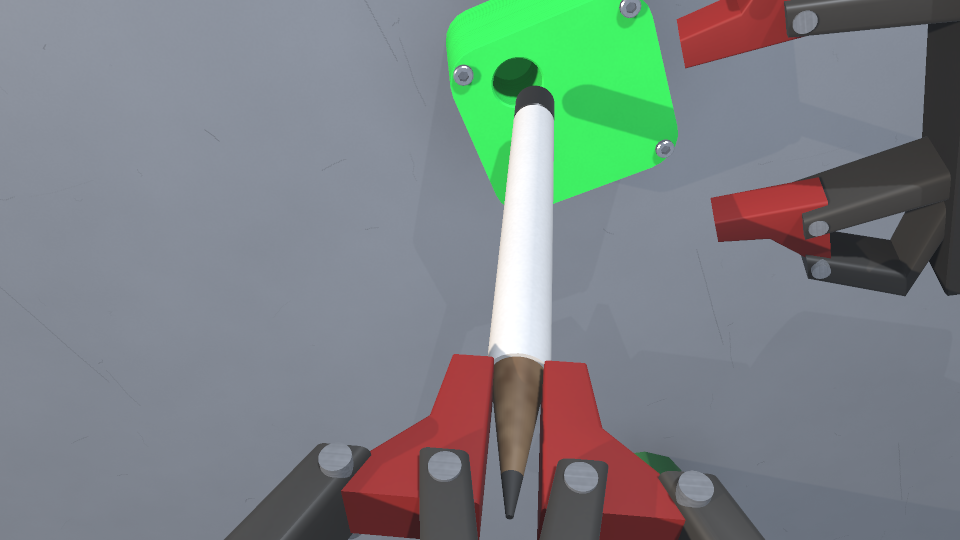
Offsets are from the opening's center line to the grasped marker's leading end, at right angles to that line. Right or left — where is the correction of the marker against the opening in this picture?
Left

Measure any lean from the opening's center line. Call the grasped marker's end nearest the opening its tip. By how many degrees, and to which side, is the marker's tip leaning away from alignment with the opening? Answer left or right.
10 degrees, right

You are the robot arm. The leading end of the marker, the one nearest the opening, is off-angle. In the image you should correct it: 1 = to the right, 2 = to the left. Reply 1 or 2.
2

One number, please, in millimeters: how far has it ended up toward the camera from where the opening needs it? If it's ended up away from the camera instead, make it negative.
-3.2 mm
